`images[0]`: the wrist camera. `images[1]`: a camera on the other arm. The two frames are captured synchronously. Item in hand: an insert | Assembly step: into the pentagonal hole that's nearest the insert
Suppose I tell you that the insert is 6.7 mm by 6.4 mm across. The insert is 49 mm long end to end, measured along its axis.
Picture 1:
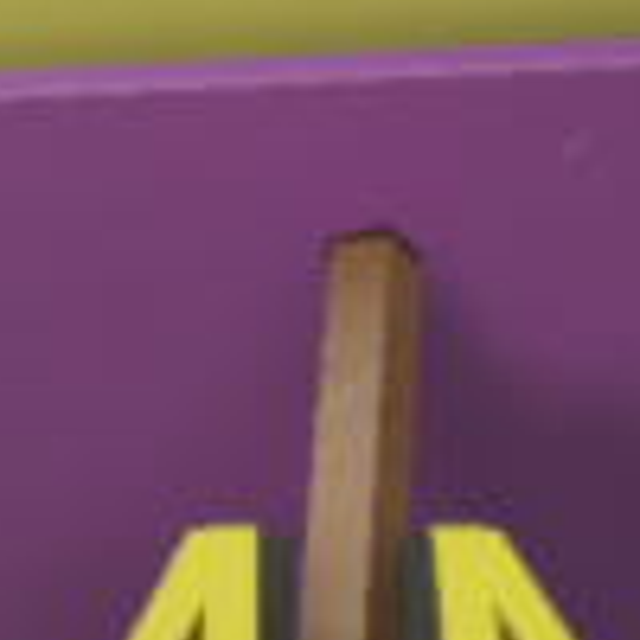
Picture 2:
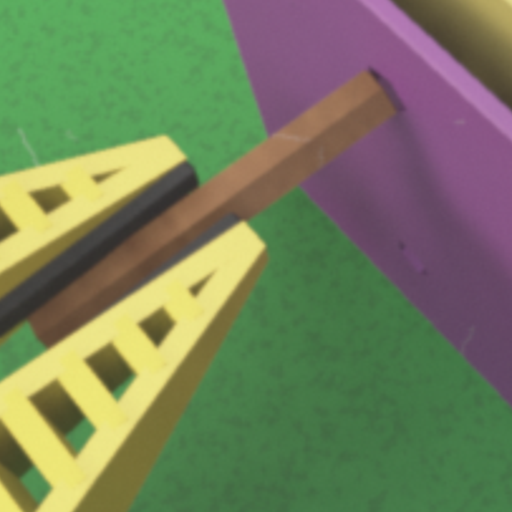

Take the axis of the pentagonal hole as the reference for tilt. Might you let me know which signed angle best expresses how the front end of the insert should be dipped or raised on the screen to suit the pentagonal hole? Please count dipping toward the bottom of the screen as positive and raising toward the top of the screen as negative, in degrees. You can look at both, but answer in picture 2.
-2°
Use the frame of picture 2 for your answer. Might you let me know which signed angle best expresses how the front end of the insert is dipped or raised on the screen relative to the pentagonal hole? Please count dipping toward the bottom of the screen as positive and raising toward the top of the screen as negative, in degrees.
+2°
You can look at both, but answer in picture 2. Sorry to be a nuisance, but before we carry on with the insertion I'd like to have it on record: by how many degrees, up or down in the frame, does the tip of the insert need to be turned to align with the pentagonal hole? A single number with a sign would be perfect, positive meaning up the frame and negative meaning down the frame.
+2°
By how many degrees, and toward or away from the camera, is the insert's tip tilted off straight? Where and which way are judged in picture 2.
9 degrees, toward the camera.
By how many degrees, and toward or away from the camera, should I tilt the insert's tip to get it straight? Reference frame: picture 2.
9 degrees, away from the camera.
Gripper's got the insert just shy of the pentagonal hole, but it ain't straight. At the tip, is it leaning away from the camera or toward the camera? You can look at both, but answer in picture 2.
Toward
